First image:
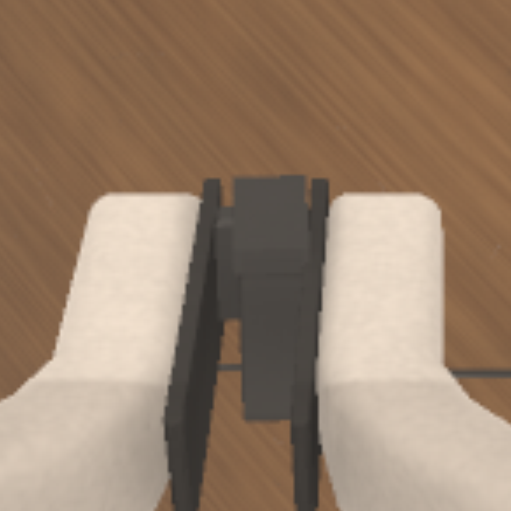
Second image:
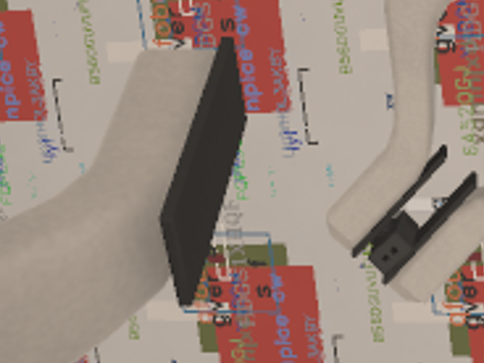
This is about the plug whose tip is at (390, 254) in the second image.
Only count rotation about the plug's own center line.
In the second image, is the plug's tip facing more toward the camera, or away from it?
toward

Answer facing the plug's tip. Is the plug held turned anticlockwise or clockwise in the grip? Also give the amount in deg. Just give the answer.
clockwise, 5 deg

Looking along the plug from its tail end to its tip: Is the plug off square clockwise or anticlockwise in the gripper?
anticlockwise

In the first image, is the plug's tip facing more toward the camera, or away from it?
away
